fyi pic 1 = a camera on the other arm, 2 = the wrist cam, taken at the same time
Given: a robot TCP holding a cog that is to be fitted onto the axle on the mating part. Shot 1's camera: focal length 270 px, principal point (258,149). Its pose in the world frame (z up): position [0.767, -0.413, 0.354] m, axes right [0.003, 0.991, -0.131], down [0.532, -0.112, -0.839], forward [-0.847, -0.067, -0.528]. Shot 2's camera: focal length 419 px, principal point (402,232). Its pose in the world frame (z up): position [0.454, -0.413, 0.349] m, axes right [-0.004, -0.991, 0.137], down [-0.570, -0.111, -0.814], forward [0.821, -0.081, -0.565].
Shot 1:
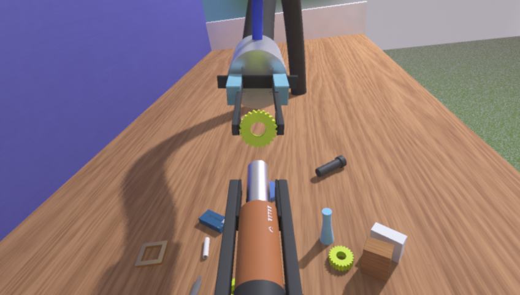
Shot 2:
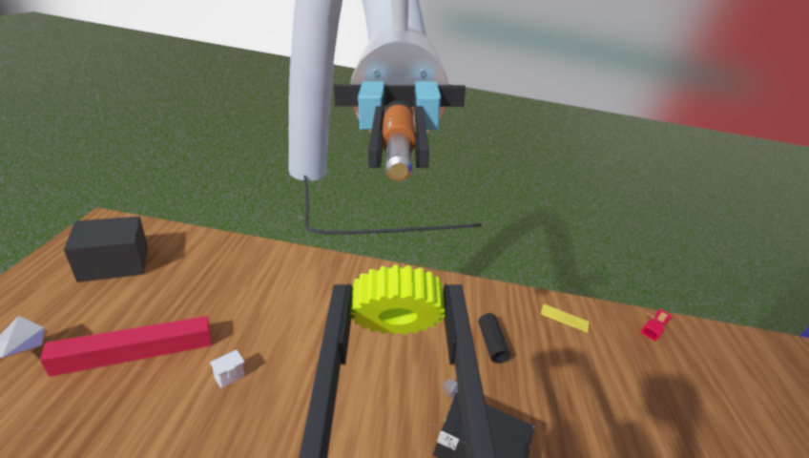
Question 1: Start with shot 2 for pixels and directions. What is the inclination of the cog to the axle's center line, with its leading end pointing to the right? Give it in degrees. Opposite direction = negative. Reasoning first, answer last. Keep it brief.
Leading end at (397,288)
10 mm back along its center line: (397,314)
If it were straight, that would be at (397,308)
The difference has a component of 0.3 px to the right
At about 2.95 px/mm, that's 0.3 / 2.95 = 0.1 mm
Its tail end leans asin(0.1 / 10) = 1° that way, so its leading end points to the left
Answer: -1

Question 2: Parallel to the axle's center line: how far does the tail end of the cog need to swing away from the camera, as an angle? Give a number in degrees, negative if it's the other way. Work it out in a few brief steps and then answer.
If it were straight, the cog would be seen about 41° from end-on
It's seen about 62° from end-on
Its tail end leans 62 - 41 = 21° further from the camera, so its leading end points nearer to the camera
Answer: -21

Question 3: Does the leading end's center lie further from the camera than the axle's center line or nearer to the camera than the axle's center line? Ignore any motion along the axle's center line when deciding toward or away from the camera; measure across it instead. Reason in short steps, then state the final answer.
Shot 2: leading end at (397,288), axle at (399,170)
Shot 1: leading end at (258,129), axle at (257,166)
Let g be the gap along the axis, d the offset away from shot 2's camera, and s the offset to the right in shot 2
s ≈ -0.7 mm
In shot 2 it looks 41.6 mm out along the axis: 0.42 g + 0.91 d = 41.6
In shot 1 it looks 31.2 mm out along the axis: 0.61 g - 0.79 d + 0.01 s = 31.2
Solving: g = 69.1 mm, d = 13.8 mm
Answer: Further
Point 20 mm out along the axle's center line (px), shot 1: (257,148)
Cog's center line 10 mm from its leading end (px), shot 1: (258,128)
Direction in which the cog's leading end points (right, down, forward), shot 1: [0.02, 0.21, -0.98]
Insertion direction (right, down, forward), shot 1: [0.01, 0.56, -0.83]
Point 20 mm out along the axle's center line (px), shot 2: (399,190)
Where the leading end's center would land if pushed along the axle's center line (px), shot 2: (397,196)
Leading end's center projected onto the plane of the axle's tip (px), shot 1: (258,184)
